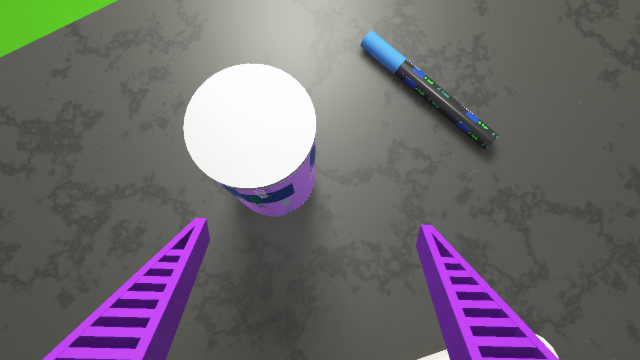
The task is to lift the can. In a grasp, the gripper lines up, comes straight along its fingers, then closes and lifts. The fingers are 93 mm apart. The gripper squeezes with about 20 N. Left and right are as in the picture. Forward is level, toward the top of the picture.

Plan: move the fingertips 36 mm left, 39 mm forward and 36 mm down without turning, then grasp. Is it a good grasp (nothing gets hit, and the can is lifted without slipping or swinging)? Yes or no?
Yes
